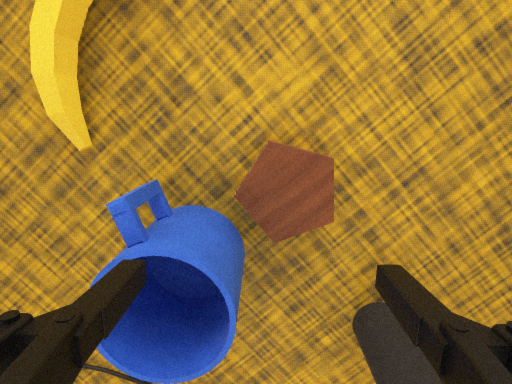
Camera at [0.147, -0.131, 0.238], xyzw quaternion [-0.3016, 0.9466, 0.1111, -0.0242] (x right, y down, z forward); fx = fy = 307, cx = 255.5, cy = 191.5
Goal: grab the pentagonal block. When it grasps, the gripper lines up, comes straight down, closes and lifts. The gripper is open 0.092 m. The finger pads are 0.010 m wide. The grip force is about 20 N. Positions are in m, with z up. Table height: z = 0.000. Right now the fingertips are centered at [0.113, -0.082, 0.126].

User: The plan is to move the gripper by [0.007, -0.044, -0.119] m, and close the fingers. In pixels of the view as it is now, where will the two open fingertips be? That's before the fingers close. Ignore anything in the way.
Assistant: [226, 147] and [350, 149]

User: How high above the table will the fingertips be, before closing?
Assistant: 0.007 m

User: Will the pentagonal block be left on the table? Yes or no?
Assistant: Yes

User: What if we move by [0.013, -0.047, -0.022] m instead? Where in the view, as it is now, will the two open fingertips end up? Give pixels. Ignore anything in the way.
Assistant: [193, 152] and [405, 155]

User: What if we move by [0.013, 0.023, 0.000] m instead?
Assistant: [91, 296] and [314, 301]
